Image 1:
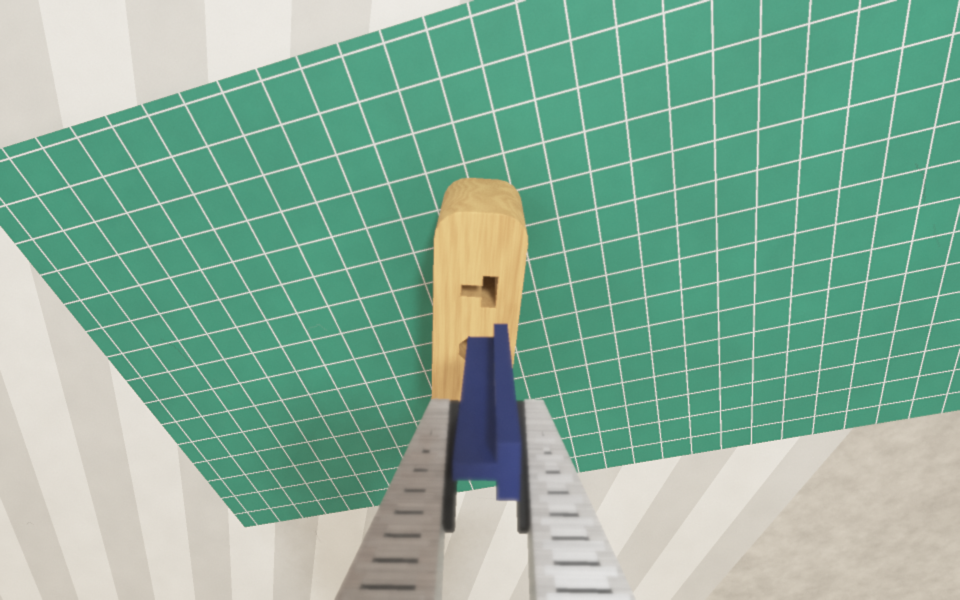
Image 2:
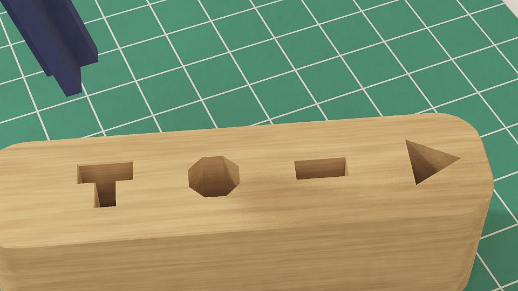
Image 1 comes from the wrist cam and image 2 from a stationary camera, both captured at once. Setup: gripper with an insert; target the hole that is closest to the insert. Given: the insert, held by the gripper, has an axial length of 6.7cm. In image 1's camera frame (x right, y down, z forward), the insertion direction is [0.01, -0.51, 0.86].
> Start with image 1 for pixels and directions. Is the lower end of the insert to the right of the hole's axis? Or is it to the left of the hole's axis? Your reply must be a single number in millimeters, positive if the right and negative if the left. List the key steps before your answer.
Tip at (487, 341), hole at (478, 292)
Gap along the axis ≈ 37.0 mm
Pushed straight in, it lands at (487, 285)
Its miss has a component of 8.7 px to the right
Scale that way ≈ 2.58 px/mm
Offset = 8.7 / 2.58 = 3.4 mm
=> +3.4

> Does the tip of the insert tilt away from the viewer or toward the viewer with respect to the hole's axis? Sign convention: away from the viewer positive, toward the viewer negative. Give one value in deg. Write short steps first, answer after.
Tip at (487, 341)
50 mm back along its center line: (486, 423)
If it were straight, that would be at (487, 467)
The difference has a component of 38.3 px toward the viewer
At about 3.14 px/mm, that's 38.3 / 3.14 = 12.2 mm
Its tail end leans asin(12.2 / 50) = 14° that way, so its tip points away from the viewer
=> +14

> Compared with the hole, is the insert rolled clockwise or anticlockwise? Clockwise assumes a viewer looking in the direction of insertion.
anticlockwise

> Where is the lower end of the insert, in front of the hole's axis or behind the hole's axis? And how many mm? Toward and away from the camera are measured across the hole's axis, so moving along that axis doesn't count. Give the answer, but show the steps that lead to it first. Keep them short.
Image 1: tip at (487, 341), hole at (478, 292)
Image 2: tip at (73, 75), hole at (105, 184)
Let g be the gap along the axis, d the offset away from image 1's camera, and s the offset to the right in image 1
s ≈ 3.4 mm
In image 1 it looks 15.7 mm out along the axis: 0.49 g + 0.87 d - 0.02 s = 15.7
In image 2 it looks 26.1 mm out along the axis: 0.63 g - 0.08 d + 0.77 s = 26.1
Solving: g = 36.9 mm, d = -2.7 mm
=> in front, 2.7 mm

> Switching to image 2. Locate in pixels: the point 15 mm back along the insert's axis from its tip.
(47, 31)

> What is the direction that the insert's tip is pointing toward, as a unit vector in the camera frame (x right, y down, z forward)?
[0.25, 0.59, 0.77]

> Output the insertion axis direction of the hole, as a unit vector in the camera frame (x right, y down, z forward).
[0.01, 0.65, 0.76]

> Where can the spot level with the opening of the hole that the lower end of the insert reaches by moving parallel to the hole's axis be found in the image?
(93, 175)

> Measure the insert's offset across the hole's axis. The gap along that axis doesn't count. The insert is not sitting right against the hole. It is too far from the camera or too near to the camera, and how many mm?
Too far from the camera, by 3.6 mm.

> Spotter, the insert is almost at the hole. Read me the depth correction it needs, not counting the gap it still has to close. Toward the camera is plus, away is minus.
+3.6 mm

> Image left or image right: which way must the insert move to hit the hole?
Image right

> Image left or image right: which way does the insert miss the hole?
Image left

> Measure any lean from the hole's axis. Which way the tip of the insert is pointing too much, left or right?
It points too much to the right.

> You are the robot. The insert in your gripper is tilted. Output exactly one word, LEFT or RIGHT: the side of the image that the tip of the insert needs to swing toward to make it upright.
LEFT
